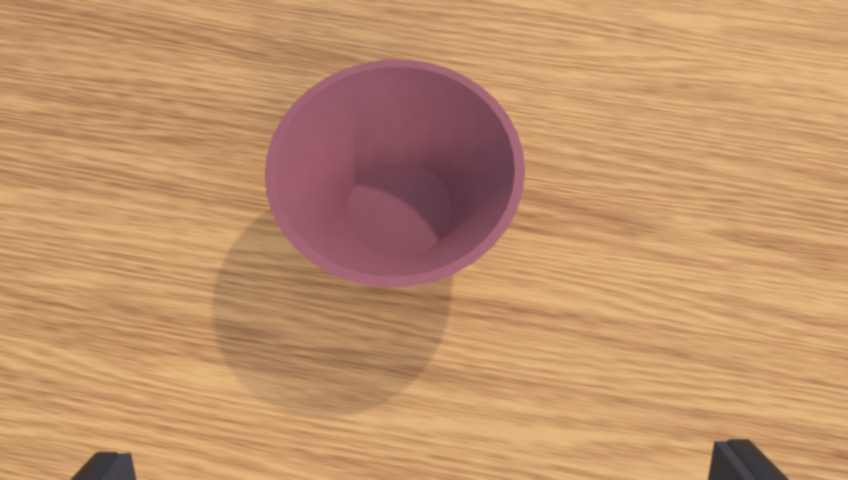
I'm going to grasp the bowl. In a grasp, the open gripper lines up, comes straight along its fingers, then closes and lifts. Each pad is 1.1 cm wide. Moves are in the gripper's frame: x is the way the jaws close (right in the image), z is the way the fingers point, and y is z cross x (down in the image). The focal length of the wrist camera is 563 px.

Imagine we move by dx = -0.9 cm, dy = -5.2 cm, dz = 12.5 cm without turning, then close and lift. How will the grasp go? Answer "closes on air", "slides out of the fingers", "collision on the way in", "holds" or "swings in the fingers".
holds

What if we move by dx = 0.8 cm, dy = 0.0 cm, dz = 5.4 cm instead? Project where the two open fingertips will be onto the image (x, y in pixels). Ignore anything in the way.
(257, 339) and (642, 332)

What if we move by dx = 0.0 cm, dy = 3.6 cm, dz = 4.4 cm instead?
(233, 470) and (613, 462)

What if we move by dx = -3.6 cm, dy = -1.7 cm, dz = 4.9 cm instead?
(77, 292) and (491, 284)
